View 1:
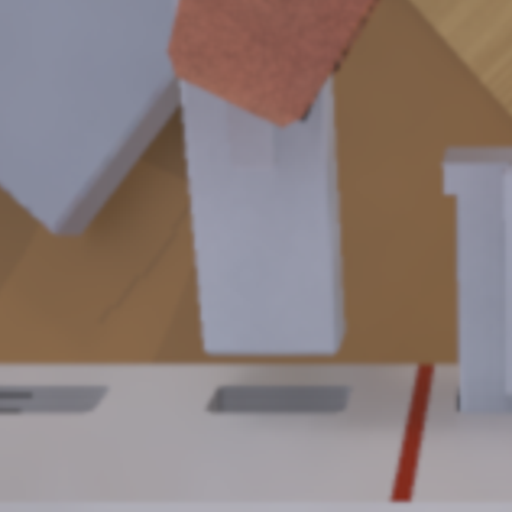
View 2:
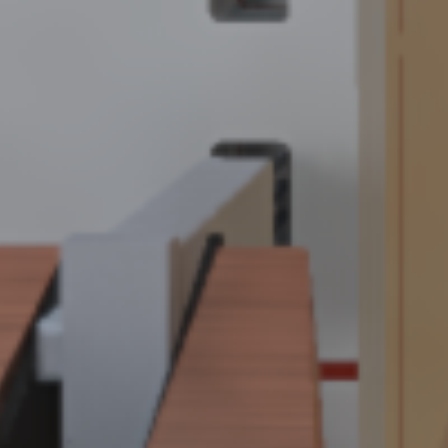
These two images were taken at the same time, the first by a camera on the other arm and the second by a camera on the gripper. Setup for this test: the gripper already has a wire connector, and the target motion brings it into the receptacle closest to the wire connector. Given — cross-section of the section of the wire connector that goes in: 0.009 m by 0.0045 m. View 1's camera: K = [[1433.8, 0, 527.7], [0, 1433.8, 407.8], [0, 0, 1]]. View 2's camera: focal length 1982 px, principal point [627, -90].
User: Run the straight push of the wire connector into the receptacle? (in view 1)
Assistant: Yes. It's lined up and straight, so push it straight in.
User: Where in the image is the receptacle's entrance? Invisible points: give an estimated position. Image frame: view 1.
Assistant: [279, 398]
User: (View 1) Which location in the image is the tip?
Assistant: [276, 344]
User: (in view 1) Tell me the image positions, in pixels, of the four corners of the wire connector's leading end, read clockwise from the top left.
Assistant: [216, 333], [345, 333], [337, 355], [203, 355]
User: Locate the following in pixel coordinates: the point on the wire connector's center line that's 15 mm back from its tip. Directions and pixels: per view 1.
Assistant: [260, 124]
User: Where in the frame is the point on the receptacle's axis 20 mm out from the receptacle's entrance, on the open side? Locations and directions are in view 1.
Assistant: [259, 108]
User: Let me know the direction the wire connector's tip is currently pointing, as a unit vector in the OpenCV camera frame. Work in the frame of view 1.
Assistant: [0.00, 0.93, 0.38]
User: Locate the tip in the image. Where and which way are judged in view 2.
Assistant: [237, 230]
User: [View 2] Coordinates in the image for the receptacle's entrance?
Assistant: [250, 217]
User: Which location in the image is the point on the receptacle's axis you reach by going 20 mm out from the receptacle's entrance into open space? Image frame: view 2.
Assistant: [176, 292]
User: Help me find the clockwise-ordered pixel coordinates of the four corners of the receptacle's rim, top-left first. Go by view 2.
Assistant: [209, 141], [290, 142], [291, 293], [210, 292]
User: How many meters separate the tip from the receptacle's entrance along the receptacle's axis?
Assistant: 0.0040 m
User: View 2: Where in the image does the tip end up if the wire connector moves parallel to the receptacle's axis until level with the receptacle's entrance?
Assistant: [250, 217]
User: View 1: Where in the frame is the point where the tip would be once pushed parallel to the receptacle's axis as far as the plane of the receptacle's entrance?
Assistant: [279, 398]
